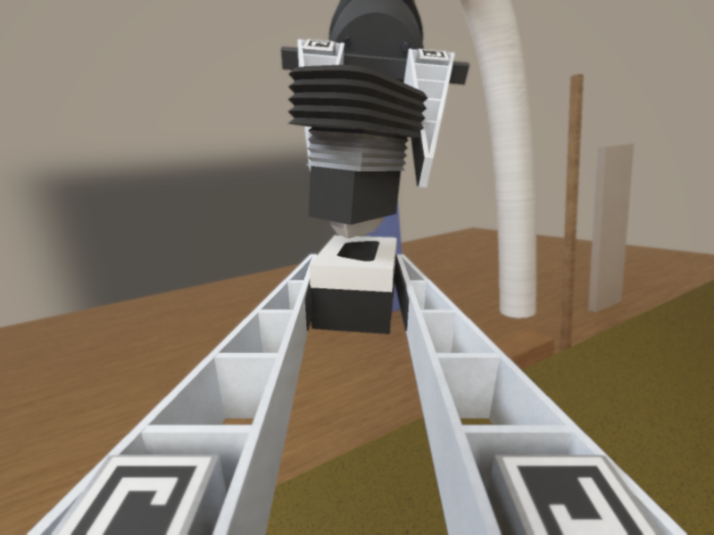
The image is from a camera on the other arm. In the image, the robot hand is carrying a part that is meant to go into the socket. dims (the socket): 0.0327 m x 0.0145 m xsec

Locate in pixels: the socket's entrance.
(359, 249)
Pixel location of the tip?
(354, 233)
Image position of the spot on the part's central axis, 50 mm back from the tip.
(365, 94)
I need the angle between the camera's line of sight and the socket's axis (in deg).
75 degrees
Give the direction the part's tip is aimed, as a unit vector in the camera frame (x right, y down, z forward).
[-0.08, 0.95, 0.30]
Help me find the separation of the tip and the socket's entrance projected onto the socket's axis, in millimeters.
6.0 mm
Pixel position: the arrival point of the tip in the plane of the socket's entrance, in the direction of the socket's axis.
(354, 247)
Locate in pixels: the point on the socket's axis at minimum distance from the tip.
(359, 234)
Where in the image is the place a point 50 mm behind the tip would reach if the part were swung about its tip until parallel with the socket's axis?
(355, 94)
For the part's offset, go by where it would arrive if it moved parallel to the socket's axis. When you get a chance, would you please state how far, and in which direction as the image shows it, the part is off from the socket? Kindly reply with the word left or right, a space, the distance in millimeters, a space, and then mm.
left 2.0 mm
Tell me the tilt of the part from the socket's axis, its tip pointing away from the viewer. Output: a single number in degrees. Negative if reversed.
0
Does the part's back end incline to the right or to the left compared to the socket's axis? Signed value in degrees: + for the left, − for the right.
-4
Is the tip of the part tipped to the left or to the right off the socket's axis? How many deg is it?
Left, 4 degrees
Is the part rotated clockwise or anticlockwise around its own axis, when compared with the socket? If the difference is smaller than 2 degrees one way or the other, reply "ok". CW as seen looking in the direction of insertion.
Clockwise
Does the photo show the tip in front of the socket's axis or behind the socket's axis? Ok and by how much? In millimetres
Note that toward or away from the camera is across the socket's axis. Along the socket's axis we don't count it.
Behind, 2.4 mm
